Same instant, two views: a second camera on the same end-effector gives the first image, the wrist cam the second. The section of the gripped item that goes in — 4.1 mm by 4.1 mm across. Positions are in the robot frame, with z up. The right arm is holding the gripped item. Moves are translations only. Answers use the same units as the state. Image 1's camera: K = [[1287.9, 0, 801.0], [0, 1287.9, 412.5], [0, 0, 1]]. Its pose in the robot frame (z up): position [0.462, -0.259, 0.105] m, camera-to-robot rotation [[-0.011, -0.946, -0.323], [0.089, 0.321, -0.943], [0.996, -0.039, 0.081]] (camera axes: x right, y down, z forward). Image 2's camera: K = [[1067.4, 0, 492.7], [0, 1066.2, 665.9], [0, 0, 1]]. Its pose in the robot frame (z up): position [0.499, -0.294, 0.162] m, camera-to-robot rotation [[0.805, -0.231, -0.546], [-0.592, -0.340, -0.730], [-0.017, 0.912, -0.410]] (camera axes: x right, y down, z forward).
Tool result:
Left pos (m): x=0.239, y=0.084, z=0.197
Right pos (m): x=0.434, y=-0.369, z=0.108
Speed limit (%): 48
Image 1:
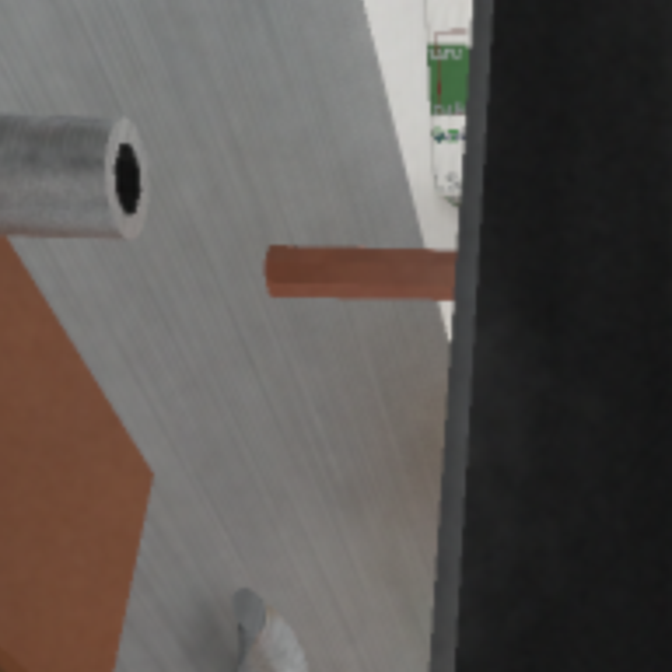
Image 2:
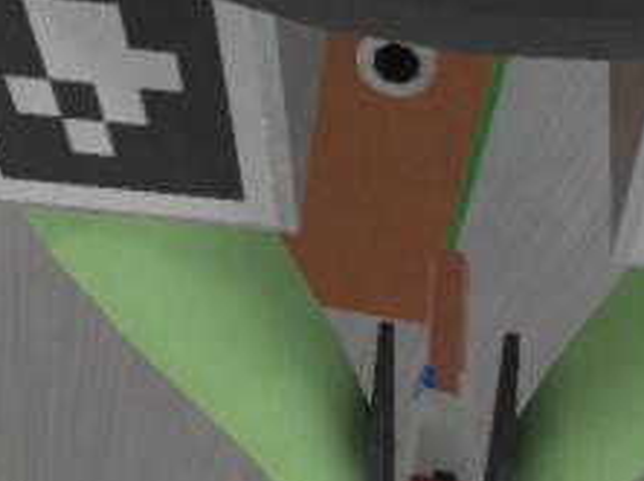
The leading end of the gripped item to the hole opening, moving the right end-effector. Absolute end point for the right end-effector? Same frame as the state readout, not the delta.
x=0.444, y=-0.348, z=0.107

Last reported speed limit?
48%
